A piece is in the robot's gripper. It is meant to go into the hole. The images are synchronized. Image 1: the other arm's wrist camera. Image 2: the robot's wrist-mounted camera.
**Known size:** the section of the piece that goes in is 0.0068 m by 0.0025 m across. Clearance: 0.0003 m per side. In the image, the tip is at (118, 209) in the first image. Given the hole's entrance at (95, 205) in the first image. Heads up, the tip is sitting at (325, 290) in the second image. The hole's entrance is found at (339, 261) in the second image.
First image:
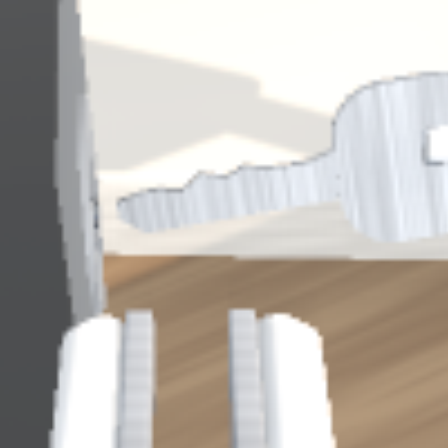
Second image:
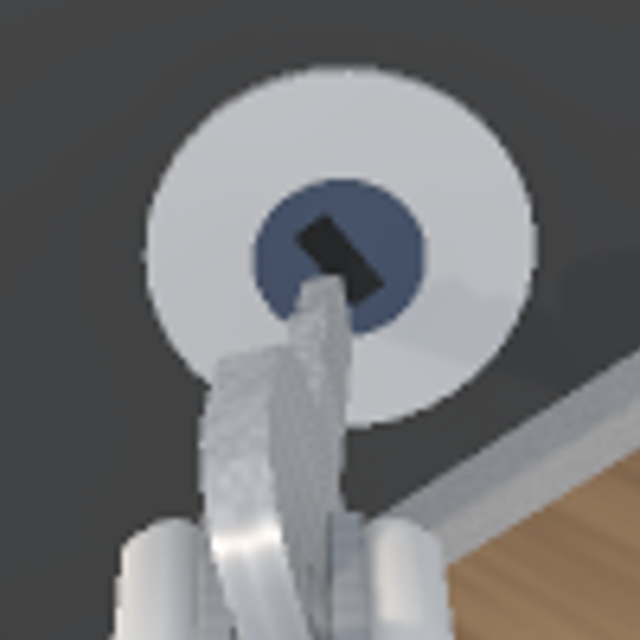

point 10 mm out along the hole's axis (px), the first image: (171, 199)
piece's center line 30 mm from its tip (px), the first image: (347, 169)
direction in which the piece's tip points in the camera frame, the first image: [-0.98, 0.16, 0.09]
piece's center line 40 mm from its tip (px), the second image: (289, 563)
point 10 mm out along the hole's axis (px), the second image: (343, 326)
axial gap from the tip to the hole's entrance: 3.0 mm
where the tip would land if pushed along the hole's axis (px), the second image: (324, 271)
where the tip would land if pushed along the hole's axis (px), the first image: (95, 211)
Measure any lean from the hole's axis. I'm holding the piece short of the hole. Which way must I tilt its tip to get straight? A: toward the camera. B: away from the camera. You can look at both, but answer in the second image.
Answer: A
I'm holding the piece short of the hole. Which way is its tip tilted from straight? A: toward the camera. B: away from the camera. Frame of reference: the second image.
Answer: B
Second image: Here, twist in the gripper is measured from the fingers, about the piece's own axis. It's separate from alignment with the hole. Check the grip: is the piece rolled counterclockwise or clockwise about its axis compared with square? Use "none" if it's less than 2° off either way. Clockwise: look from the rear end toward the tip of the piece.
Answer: counterclockwise
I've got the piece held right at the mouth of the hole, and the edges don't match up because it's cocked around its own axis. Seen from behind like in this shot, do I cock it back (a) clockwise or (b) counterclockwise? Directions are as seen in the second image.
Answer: b
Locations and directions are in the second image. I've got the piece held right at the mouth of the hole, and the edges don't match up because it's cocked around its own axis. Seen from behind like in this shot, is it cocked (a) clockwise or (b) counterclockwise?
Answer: a
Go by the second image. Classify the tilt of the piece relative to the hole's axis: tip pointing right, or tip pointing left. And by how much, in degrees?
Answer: right, 4°
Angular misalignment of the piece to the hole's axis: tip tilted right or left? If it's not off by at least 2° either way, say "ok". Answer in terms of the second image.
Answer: right
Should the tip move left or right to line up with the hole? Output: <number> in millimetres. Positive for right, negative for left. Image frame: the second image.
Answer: 1.1
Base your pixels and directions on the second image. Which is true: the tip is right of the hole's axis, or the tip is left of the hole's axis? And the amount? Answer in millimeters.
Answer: left, 1.1 mm
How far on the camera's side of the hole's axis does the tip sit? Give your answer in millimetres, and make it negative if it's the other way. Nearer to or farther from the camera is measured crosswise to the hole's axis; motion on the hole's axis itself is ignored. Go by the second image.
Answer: -0.8
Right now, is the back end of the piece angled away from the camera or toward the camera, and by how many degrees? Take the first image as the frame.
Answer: Toward the camera, 4 degrees
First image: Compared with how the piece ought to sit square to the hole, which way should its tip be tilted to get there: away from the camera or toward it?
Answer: Toward it
